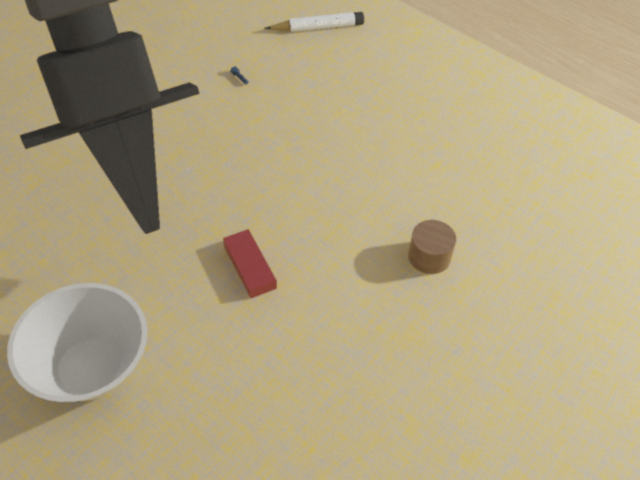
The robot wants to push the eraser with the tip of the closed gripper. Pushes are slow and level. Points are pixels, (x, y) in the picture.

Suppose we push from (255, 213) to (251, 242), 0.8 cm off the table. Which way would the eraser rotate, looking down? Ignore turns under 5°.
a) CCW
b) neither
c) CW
a

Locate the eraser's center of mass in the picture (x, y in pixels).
(249, 263)
